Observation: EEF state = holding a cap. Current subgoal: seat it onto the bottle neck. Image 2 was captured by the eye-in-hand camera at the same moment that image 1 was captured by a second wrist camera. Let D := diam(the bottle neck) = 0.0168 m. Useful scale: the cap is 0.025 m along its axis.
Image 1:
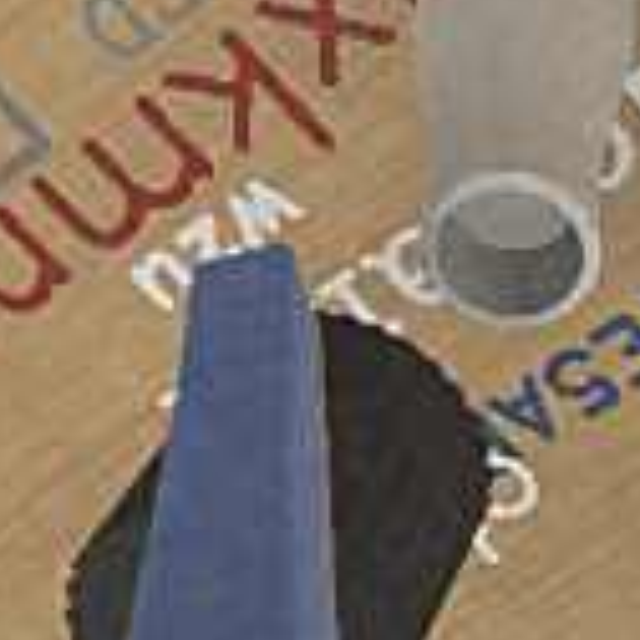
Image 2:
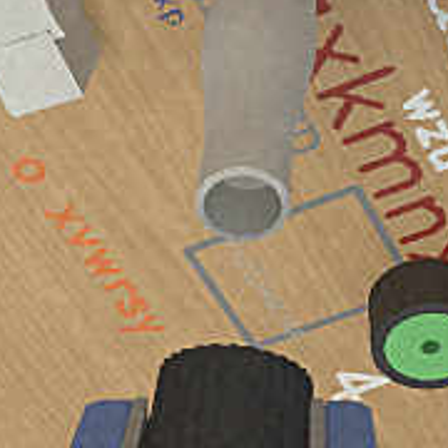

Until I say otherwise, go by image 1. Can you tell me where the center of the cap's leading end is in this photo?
[353, 439]
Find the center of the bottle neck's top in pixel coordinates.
[508, 253]
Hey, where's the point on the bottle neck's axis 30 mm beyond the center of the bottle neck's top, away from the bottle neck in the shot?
[494, 473]
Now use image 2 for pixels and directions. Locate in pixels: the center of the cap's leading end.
[236, 379]
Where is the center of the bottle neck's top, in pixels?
[242, 206]
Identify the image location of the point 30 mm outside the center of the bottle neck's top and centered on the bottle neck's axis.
[226, 366]
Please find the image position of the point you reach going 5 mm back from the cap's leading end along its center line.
[231, 415]
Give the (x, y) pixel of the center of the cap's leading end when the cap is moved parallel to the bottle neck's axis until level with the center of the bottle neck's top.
[247, 259]
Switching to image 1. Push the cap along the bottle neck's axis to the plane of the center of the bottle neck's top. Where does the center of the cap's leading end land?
[382, 279]
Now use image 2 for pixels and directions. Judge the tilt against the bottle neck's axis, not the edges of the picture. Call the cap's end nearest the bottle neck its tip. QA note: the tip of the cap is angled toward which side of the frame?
Right
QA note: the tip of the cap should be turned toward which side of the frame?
Left
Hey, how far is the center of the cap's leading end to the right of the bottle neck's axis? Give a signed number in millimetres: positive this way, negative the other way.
2
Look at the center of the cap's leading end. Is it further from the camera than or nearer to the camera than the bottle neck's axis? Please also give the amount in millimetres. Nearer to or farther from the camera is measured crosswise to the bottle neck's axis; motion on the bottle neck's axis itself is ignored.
further, 12 mm
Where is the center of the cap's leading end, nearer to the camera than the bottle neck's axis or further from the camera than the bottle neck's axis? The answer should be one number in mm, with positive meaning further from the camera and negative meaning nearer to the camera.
12
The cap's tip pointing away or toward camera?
toward
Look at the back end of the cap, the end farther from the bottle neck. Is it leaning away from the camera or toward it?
Away
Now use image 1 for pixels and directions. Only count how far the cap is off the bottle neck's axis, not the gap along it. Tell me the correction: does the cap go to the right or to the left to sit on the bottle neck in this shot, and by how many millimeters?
To the right, 11 millimeters
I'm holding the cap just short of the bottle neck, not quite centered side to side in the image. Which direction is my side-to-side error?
Leftward.
